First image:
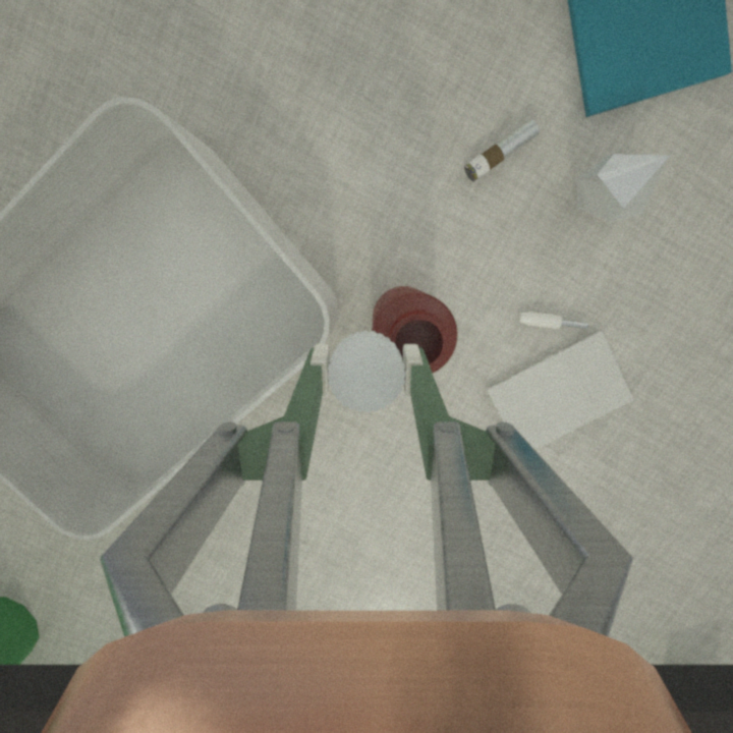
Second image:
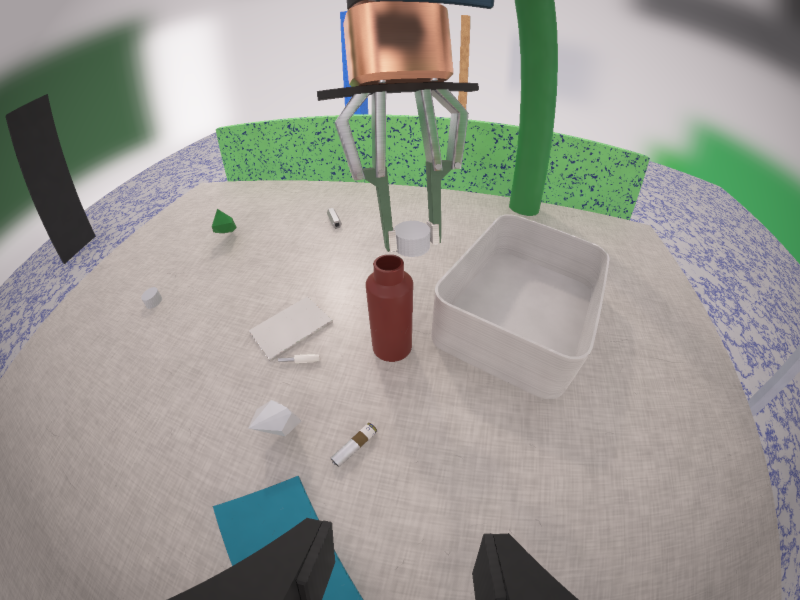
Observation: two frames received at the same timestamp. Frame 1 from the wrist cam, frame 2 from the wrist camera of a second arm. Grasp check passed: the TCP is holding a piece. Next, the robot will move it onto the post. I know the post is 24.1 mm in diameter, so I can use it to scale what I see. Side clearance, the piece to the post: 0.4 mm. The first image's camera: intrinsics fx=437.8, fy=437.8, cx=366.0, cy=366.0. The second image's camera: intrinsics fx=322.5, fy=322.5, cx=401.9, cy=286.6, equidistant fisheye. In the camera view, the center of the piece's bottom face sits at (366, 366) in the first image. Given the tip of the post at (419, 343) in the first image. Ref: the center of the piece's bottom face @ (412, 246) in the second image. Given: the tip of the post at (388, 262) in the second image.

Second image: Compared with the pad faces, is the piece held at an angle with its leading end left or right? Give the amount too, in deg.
0°

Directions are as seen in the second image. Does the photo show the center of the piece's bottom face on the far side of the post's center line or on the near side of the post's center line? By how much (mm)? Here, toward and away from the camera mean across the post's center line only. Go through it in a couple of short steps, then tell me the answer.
Leading end at (412, 246), post at (388, 262)
Gap along the axis ≈ 6.1 mm
Pushed straight on, it lands at (411, 252)
Its miss has a component of 9.7 px to the far side
Scale that way ≈ 0.73 px/mm
Offset = 9.7 / 0.73 = 13.3 mm
=> far side, 13.3 mm
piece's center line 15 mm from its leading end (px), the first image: (366, 374)
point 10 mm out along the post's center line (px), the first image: (421, 347)
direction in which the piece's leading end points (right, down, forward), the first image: [0.00, -0.20, 0.98]
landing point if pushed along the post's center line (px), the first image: (366, 363)
